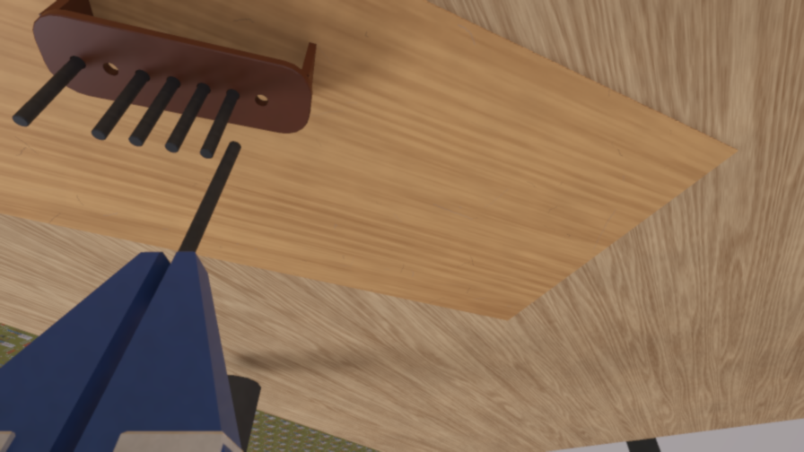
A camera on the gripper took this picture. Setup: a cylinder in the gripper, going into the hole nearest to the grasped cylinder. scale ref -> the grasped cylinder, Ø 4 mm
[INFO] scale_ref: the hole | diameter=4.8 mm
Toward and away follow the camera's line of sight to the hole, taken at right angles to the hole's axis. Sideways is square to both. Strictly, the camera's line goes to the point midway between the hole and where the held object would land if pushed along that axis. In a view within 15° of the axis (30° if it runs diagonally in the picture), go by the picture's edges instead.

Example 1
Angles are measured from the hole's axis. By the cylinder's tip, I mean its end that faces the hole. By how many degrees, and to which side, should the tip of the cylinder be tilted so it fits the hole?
2.0° to the left
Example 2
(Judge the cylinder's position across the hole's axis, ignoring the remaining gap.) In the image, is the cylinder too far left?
Yes
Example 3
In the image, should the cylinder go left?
No
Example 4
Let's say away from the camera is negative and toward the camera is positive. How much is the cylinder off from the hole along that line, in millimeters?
-4 mm
